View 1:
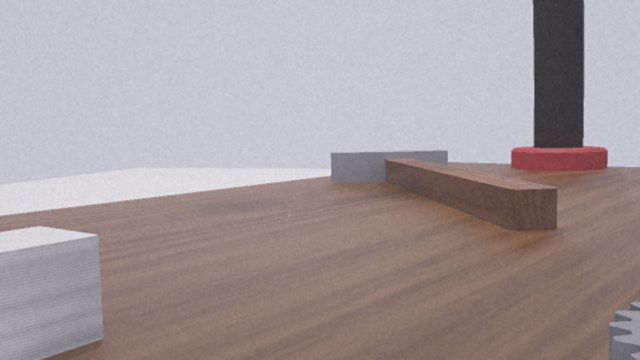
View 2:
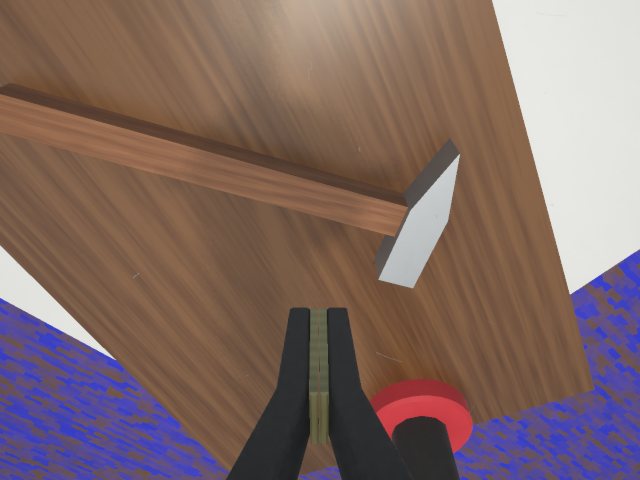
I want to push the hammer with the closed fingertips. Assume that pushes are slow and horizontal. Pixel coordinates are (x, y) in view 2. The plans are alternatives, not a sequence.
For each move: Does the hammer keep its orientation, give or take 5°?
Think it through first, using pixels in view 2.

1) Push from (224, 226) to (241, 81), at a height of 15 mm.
Center of mass: (388, 218)
Looking along the push, its line passes 100 mm left of the center of mass.
Pushing on the left turns it clockwise.
Answer: No

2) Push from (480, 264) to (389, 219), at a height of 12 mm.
Center of mass: (388, 218)
The line of the push goes through the center of mass.
That leaves almost no lever to turn it.
Answer: Yes

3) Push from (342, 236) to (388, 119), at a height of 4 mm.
Center of mass: (388, 218)
Looking along the push, its line passes 21 mm left of the center of mass.
Pushing on the left turns it clockwise.
Answer: No

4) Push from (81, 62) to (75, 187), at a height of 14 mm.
Center of mass: (388, 218)
Looking along the push, its line passes 187 mm right of the center of mass.
Pushing on the right turns it counterclockwise.
Answer: No

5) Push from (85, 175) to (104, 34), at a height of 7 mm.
Center of mass: (388, 218)
Looking along the push, its line passes 182 mm left of the center of mass.
Pushing on the left turns it clockwise.
Answer: No

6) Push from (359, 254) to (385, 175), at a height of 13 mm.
Center of mass: (388, 218)
Looking along the push, its line passes 11 mm left of the center of mass.
Pushing on the left turns it clockwise.
Answer: No

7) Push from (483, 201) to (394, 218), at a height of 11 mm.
Center of mass: (388, 218)
Looking along the push, its line passes 2 mm left of the center of mass.
That leaves almost no lever to turn it.
Answer: Yes

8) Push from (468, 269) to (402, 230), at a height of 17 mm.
Center of mass: (388, 218)
The line of the push goes through the center of mass.
That leaves almost no lever to turn it.
Answer: Yes
